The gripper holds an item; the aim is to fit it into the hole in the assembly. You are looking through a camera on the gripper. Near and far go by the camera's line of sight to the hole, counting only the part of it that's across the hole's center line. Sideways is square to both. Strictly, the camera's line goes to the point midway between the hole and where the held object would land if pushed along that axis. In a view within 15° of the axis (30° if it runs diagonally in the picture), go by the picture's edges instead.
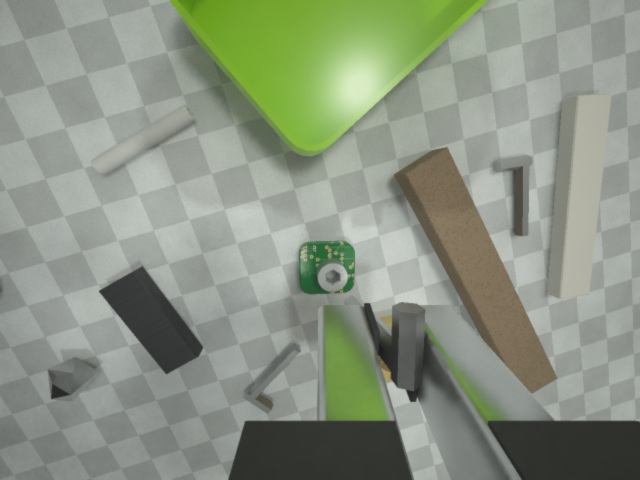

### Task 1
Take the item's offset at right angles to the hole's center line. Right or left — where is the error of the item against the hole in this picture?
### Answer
Right
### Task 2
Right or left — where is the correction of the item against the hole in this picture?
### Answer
Left
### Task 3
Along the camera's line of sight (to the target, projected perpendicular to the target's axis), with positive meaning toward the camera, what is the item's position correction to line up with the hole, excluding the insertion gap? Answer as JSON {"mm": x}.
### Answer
{"mm": -3.0}
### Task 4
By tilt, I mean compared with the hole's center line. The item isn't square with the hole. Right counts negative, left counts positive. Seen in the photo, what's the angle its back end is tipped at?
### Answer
-6.9°
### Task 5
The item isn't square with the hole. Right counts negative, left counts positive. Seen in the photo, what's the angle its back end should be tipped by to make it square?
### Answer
6.9°
